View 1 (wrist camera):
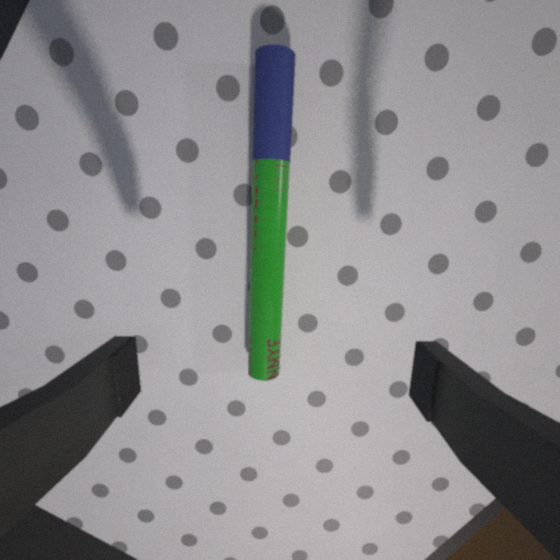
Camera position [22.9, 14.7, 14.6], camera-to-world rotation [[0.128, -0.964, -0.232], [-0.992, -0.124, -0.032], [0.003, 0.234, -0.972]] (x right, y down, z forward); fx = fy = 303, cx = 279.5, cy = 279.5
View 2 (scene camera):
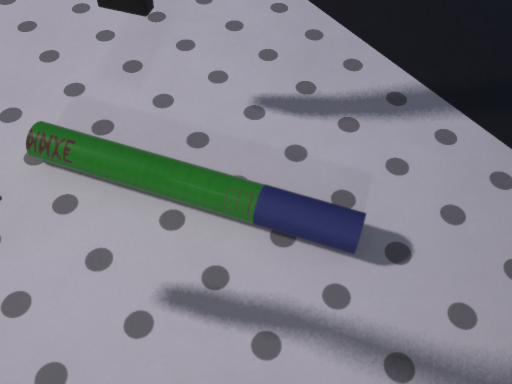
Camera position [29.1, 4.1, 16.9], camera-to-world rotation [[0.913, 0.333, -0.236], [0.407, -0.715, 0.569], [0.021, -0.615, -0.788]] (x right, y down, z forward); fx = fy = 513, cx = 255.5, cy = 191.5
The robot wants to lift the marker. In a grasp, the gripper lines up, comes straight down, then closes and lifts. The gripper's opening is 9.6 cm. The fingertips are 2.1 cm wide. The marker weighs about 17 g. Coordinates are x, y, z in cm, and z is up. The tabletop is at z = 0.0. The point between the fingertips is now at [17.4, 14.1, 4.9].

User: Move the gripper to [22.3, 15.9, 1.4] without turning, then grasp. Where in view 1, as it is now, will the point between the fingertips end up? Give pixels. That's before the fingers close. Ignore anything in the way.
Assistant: [249, 217]

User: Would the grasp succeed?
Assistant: No.

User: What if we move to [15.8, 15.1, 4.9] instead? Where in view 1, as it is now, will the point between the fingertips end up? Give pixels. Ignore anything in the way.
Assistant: [242, 403]

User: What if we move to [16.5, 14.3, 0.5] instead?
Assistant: [269, 337]

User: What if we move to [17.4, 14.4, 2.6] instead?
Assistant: [269, 337]
